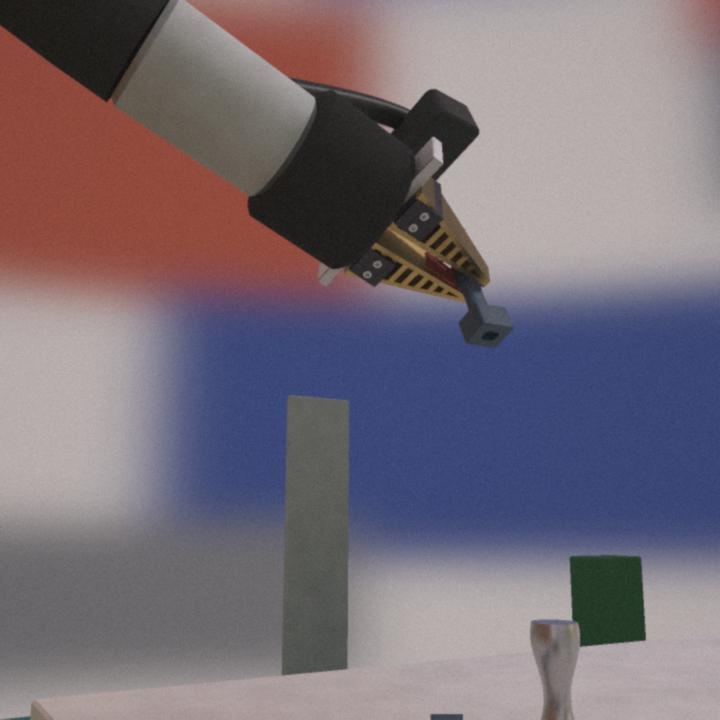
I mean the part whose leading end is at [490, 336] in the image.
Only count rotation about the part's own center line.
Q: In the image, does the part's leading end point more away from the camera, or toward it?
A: toward
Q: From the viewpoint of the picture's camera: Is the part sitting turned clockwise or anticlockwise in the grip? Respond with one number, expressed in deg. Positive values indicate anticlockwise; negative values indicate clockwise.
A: 12
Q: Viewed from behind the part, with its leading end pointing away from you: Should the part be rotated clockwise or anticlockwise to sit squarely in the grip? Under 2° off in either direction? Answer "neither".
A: anticlockwise
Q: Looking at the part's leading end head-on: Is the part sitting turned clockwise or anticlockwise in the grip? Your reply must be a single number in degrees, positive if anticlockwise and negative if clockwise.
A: 12
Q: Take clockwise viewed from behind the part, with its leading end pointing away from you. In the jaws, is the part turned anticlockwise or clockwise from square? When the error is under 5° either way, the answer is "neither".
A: clockwise
